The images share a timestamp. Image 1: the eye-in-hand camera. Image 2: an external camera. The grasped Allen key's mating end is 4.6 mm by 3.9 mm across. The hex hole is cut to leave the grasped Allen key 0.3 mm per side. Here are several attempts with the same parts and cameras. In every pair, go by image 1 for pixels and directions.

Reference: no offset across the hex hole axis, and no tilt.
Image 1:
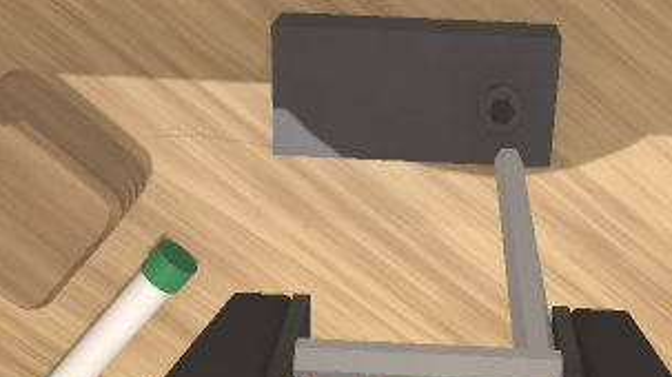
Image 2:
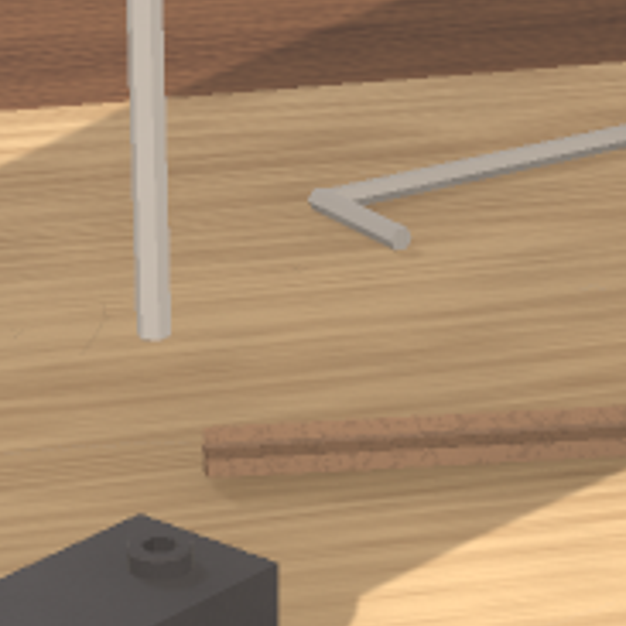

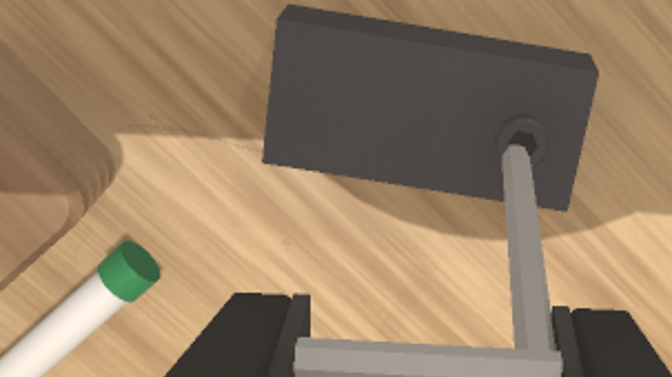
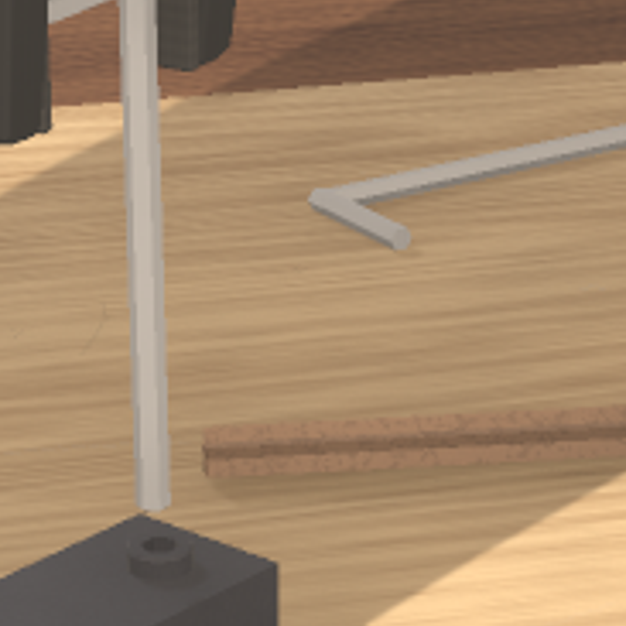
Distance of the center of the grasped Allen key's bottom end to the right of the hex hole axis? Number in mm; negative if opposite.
-1.4

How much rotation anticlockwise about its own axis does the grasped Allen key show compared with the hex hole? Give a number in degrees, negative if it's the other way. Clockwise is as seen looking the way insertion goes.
7

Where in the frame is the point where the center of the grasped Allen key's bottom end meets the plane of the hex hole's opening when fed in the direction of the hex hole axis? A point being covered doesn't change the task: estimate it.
(513, 145)

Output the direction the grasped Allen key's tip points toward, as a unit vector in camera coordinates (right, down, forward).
[0.04, -0.42, 0.91]

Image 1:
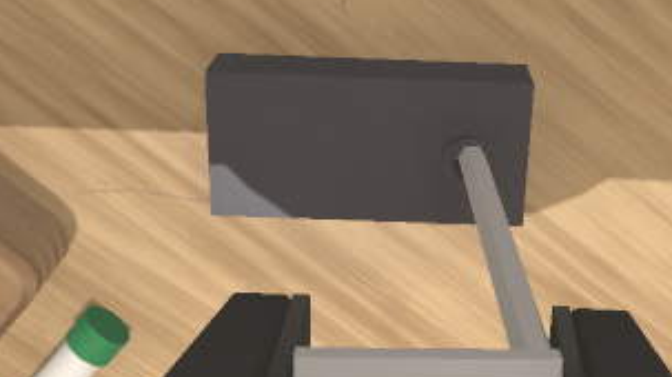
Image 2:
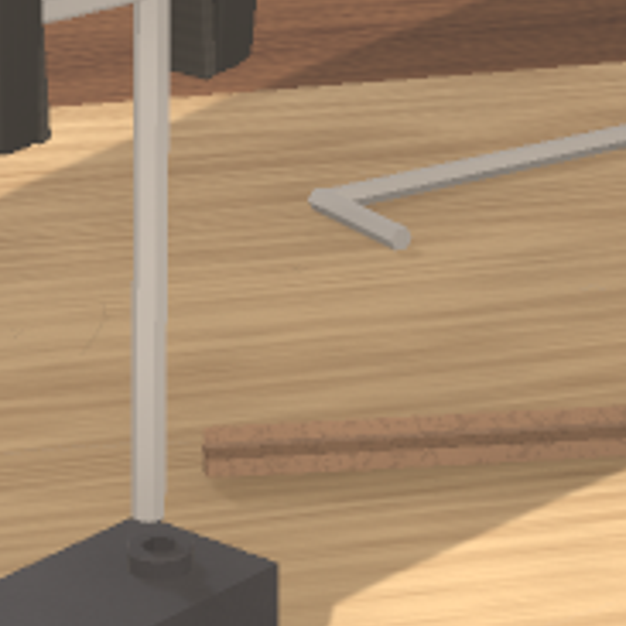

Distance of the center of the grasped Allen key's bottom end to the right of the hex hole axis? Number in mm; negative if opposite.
1.0

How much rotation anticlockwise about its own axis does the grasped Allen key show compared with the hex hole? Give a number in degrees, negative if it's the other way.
0

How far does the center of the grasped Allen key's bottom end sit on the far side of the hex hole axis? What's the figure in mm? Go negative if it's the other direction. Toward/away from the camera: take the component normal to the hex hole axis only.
-2.4

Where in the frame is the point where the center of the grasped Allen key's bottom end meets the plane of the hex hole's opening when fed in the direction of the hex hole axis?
(470, 151)

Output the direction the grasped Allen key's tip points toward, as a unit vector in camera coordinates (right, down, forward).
[-0.06, -0.42, 0.91]
